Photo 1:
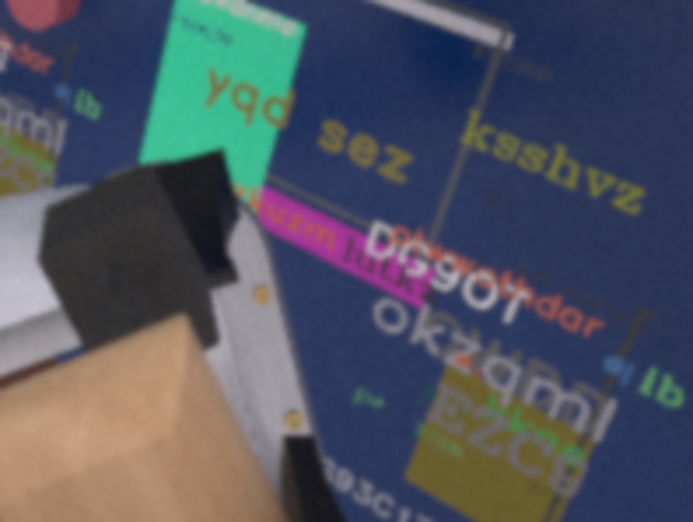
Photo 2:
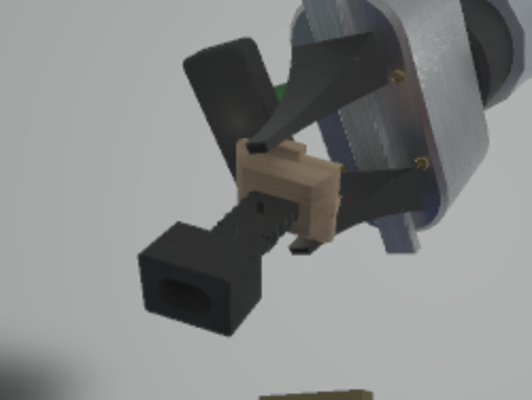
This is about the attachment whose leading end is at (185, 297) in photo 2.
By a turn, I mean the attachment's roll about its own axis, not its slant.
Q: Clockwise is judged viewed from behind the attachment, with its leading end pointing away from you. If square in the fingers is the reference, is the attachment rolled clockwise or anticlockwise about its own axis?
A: anticlockwise
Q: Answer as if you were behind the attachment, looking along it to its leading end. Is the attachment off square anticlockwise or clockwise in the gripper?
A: anticlockwise
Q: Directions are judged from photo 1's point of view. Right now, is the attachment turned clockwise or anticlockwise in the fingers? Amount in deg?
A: 24° anticlockwise
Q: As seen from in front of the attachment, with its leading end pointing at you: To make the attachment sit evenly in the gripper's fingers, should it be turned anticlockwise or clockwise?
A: anticlockwise
